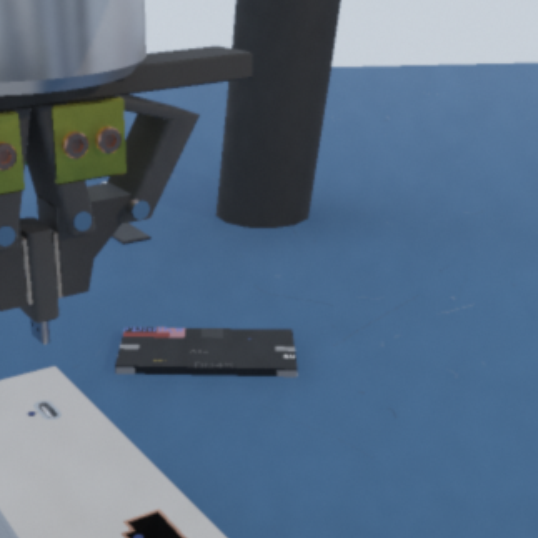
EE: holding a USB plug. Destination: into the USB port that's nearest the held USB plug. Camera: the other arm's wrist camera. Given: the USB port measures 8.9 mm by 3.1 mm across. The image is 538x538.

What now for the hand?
It's lined up and straight, so guide it straight in.

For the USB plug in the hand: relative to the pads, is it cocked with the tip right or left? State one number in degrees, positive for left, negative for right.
0

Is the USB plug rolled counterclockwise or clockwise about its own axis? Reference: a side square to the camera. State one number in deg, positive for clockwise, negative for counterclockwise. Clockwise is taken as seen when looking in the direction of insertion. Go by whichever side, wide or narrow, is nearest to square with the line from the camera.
-20

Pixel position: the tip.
(40, 338)

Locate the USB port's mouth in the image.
(47, 410)

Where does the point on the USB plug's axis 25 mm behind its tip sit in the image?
(32, 241)

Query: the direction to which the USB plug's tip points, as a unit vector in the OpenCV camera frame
[0.03, 0.89, 0.46]

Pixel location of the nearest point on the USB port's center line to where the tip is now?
(40, 338)

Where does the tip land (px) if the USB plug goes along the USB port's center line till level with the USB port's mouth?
(47, 410)

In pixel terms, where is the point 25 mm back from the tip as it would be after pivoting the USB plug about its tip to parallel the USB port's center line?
(32, 241)
